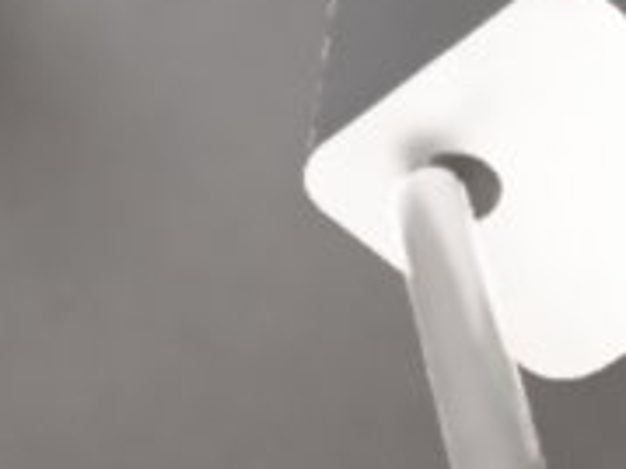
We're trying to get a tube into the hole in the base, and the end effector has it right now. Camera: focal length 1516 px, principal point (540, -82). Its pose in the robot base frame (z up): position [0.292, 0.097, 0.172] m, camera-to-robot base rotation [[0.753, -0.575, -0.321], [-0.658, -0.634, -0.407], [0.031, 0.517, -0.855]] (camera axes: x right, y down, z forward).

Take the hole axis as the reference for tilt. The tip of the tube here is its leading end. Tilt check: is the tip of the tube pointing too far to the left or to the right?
left
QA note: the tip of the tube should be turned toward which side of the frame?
Right
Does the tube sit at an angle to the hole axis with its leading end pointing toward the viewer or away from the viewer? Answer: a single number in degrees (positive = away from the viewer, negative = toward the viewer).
-10
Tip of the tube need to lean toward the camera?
No
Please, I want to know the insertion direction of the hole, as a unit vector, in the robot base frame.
[0.00, 0.00, -1.00]
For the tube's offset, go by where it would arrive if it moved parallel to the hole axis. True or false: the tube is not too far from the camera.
True
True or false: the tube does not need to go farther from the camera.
False
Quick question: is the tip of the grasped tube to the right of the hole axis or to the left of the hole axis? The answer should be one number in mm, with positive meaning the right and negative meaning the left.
-3.1
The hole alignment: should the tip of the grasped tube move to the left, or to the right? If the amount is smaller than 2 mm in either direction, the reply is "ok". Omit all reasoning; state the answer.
right
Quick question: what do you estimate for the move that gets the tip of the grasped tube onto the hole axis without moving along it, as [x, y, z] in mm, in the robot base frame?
[0.8, -3.7, 0.0]
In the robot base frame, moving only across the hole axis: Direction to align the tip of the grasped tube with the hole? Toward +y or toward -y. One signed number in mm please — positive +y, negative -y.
-3.7
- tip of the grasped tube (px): (424, 191)
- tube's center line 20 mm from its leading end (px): (467, 353)
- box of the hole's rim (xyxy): [405, 151, 503, 226]
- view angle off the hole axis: 41°
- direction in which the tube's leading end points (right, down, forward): [-0.26, -0.64, 0.72]
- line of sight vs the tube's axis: 52°
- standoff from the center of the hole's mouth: 2.7 mm
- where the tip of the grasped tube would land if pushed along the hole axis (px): (425, 174)
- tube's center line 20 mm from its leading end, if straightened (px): (417, 334)
